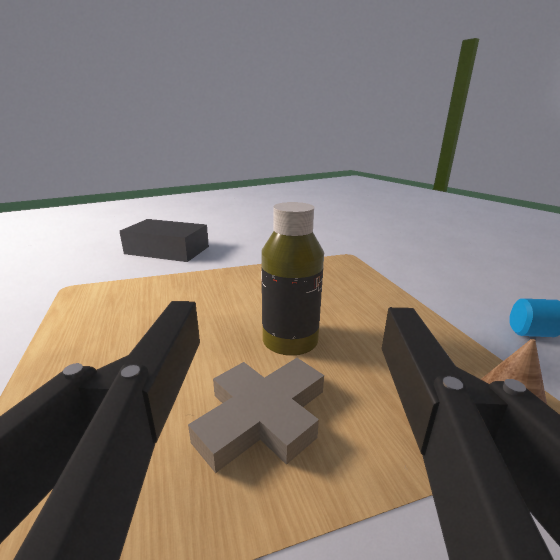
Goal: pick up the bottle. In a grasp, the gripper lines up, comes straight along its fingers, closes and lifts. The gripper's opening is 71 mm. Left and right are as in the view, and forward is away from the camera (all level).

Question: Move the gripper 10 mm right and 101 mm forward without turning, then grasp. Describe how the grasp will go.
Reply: The fingers miss it, and close on air.

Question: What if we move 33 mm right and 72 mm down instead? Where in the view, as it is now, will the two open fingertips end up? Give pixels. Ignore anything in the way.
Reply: (282, 452) and (433, 459)

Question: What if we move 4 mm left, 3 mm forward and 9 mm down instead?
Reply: (190, 337) and (367, 342)
